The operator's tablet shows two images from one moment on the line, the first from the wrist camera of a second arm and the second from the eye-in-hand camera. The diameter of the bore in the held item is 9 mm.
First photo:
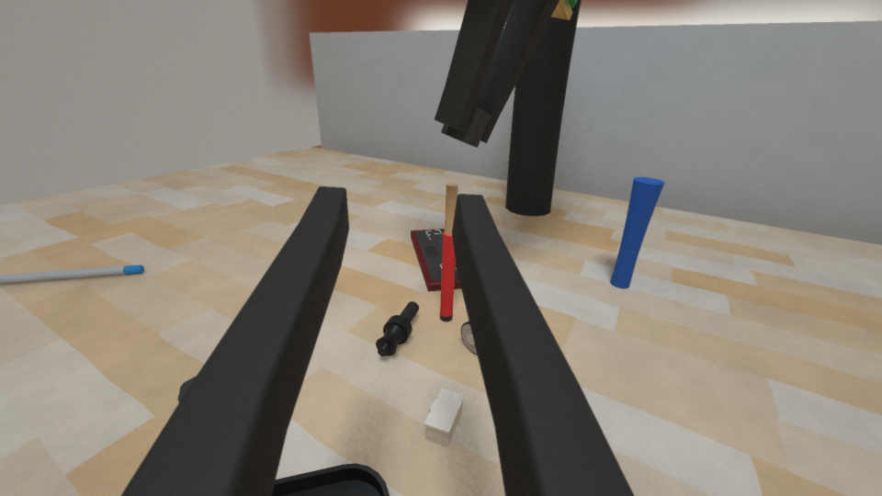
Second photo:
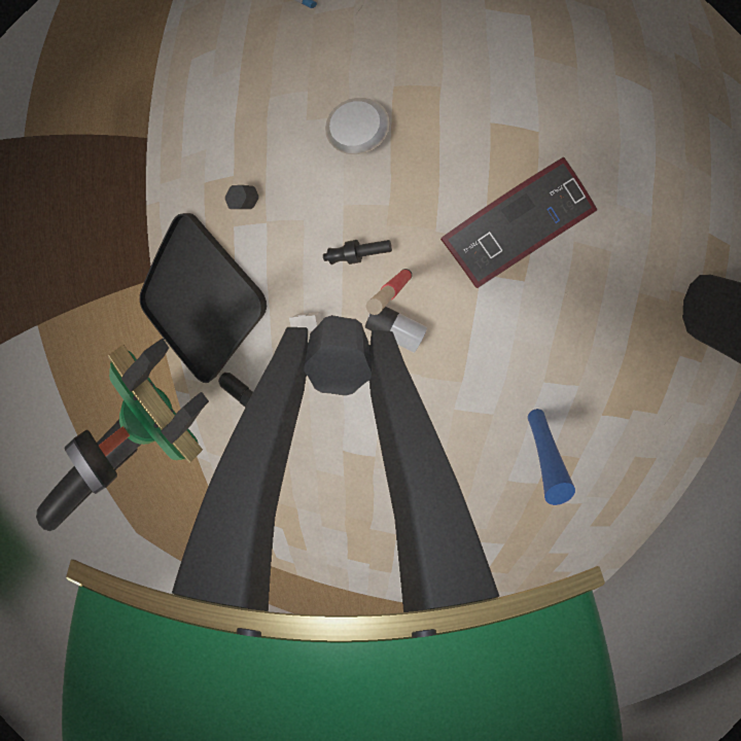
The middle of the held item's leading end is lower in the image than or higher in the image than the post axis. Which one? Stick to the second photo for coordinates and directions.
lower
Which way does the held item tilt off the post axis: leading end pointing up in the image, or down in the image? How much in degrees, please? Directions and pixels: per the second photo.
up, 13.6°
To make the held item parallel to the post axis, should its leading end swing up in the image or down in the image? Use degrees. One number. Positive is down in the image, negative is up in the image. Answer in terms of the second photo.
13.6
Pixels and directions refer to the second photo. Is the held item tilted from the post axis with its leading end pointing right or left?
left
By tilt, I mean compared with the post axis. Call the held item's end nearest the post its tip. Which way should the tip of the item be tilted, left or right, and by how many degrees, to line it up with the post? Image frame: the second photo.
Right, 16.9 degrees
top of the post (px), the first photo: (452, 184)
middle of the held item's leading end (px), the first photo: (459, 140)
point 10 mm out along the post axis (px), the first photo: (452, 170)
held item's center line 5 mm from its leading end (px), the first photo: (462, 132)
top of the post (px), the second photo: (374, 306)
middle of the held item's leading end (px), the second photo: (339, 340)
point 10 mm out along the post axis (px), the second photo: (369, 311)
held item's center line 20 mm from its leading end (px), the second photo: (337, 368)
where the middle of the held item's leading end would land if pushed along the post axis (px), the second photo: (359, 319)
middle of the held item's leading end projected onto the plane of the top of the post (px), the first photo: (456, 188)
